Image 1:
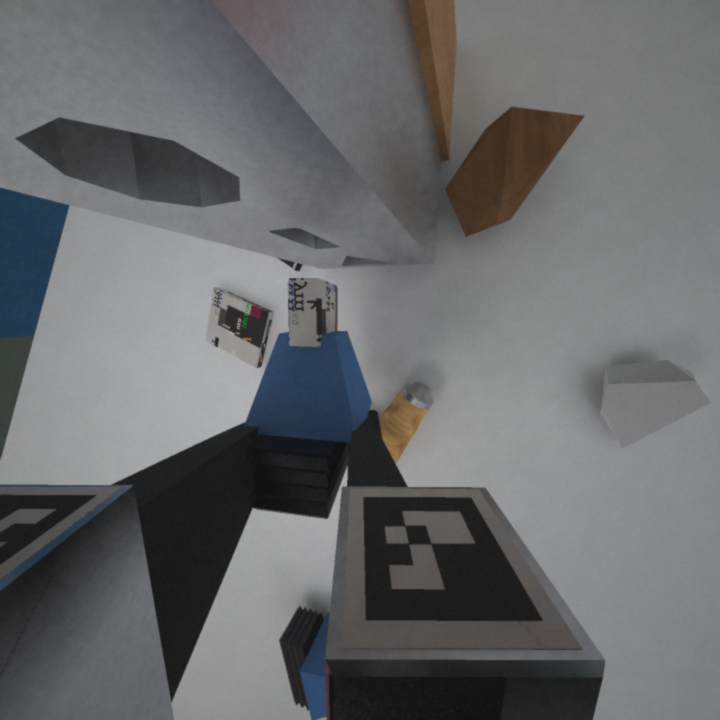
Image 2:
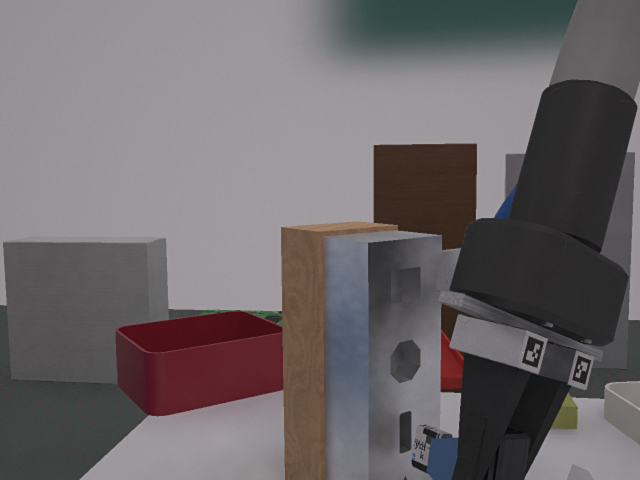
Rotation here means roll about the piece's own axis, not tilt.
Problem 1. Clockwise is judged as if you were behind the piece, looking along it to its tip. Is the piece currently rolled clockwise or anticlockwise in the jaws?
Anticlockwise
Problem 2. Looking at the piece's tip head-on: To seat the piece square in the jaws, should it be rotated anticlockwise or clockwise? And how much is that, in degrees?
9.1° anticlockwise
